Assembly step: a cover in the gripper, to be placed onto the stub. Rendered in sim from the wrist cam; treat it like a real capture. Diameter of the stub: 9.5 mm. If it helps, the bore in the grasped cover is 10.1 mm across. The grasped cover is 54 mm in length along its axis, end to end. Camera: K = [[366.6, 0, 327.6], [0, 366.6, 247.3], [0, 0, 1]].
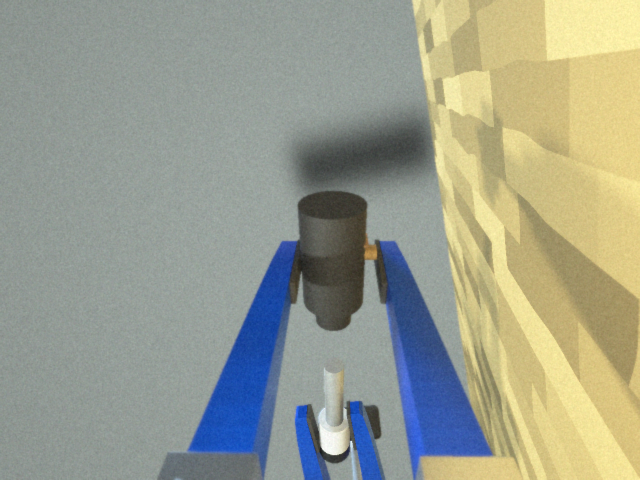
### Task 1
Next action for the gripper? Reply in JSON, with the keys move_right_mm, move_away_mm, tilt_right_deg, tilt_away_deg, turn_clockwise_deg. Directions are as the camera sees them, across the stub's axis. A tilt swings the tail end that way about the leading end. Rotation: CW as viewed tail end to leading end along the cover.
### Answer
{"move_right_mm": 0.0, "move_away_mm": 0.0, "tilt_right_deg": 0, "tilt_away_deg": 0, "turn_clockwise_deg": 0}
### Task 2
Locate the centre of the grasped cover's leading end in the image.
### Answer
(333, 319)
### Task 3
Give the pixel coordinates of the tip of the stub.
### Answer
(333, 365)
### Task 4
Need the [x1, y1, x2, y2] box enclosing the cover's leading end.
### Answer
[315, 307, 351, 331]
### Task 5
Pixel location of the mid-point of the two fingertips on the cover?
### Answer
(338, 248)
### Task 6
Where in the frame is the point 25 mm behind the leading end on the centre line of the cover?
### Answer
(333, 271)
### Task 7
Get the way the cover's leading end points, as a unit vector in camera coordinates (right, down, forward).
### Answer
[0.01, 0.86, 0.51]
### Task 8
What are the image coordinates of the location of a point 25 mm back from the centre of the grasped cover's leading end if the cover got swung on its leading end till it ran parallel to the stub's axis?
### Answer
(333, 271)
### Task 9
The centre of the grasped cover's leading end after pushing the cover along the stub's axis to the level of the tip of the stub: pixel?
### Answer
(333, 365)
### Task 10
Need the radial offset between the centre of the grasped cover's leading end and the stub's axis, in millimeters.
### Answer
0.0
